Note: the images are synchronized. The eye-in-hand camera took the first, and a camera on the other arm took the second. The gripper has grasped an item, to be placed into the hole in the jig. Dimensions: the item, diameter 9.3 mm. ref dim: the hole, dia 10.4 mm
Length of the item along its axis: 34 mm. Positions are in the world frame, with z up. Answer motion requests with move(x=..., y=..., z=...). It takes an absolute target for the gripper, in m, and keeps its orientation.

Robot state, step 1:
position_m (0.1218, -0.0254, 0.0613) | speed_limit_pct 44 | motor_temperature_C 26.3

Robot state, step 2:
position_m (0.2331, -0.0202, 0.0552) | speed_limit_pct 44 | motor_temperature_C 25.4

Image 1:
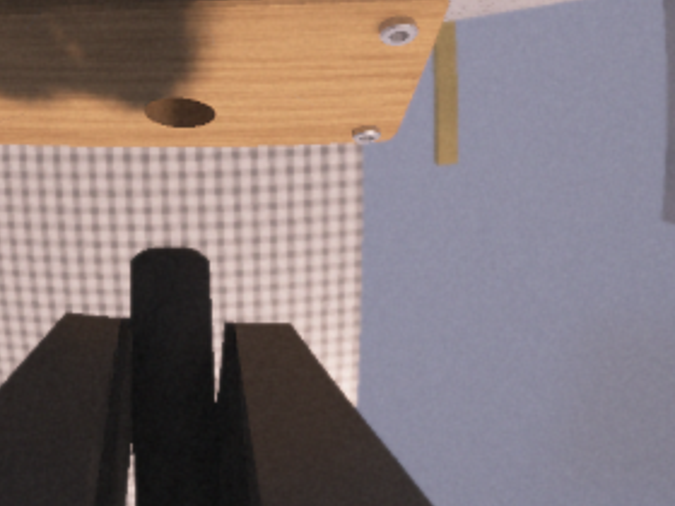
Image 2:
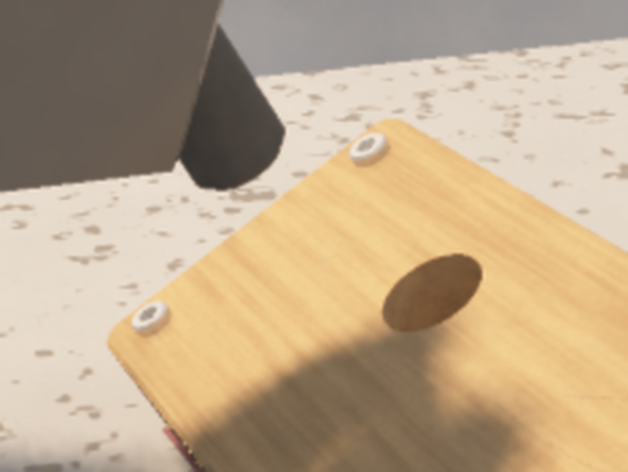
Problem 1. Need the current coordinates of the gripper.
(0.2331, -0.0202, 0.0552)

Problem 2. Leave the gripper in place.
move(x=0.2331, y=-0.0202, z=0.0552)

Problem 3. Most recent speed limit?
44%
